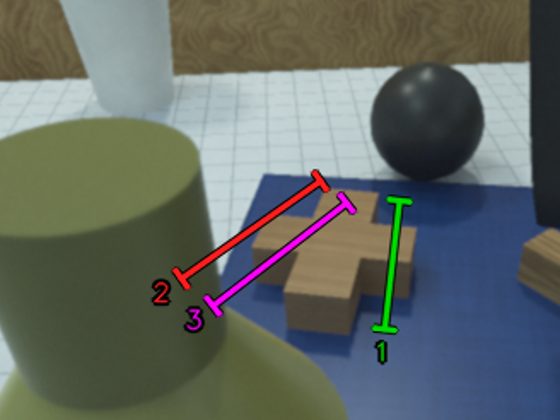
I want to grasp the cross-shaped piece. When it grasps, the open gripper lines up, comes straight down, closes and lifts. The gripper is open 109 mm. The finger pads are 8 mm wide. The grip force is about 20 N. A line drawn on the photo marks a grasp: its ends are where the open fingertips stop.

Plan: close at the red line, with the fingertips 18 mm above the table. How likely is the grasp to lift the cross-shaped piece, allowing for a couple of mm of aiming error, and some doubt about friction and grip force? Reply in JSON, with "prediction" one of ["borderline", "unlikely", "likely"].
{"prediction": "unlikely"}
